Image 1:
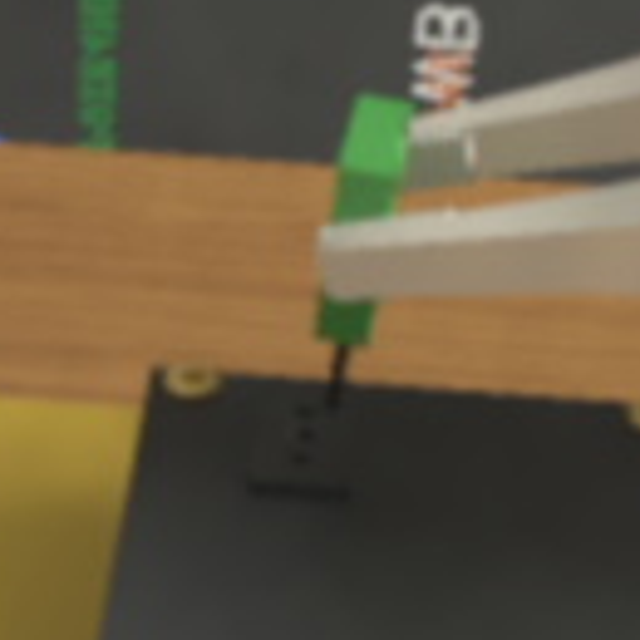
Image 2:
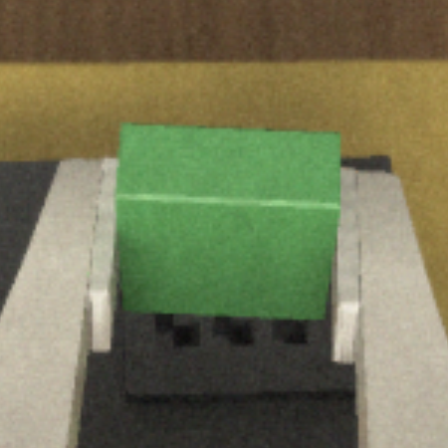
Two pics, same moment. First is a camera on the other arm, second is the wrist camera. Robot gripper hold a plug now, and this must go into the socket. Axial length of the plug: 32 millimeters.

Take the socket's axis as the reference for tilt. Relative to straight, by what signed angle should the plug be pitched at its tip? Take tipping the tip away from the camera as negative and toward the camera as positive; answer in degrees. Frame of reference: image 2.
+4°
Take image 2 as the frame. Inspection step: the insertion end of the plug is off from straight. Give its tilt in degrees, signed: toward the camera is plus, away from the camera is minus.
-4°
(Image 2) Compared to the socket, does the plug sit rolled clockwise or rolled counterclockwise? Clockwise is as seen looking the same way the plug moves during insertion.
Clockwise
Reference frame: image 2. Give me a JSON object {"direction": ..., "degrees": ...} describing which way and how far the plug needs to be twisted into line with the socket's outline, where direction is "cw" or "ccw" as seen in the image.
{"direction": "ccw", "degrees": 6}
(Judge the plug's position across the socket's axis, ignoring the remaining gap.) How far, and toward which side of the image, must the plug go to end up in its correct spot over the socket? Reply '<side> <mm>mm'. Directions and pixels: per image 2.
right 1.7mm
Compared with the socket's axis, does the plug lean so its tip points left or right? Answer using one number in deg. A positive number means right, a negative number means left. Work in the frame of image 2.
3
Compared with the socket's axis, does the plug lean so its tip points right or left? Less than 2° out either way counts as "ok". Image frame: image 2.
Right
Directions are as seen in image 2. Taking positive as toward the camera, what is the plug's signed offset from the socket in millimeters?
+4.0 mm
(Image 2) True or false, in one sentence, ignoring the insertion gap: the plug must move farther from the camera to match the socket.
True, it must move farther from the camera.
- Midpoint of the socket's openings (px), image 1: [303, 433]
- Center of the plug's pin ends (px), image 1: [337, 381]
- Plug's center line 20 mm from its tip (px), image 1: [361, 230]
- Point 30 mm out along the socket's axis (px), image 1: [320, 200]
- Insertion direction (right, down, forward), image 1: [-0.05, 0.87, 0.50]
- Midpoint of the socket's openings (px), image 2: [241, 332]
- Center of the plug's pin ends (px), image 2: [222, 327]
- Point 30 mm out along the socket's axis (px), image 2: [274, 170]
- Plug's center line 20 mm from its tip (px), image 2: [226, 232]
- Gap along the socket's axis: 8.8 mm
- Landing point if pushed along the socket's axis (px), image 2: [215, 369]
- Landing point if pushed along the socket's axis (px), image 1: [332, 447]
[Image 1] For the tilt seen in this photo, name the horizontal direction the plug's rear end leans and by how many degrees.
Right, 3°
